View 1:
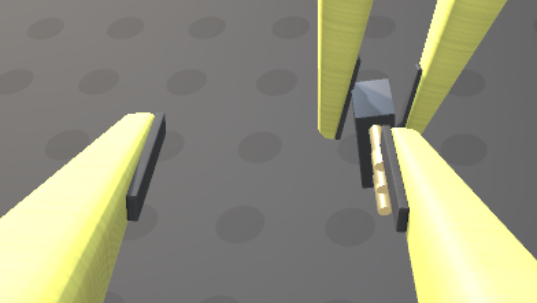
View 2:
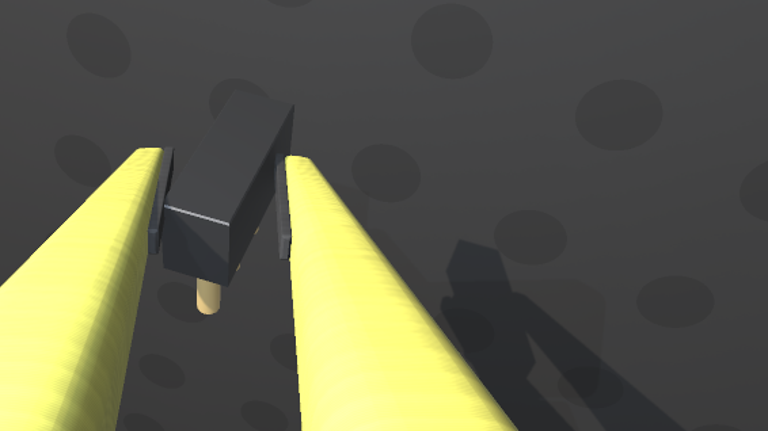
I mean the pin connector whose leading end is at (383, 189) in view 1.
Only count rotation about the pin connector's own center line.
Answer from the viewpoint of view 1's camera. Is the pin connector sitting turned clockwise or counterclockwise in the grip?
Counterclockwise

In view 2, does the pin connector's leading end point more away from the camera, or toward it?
Away

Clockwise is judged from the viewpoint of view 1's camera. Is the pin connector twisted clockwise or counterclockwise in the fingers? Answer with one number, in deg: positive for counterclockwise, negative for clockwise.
19
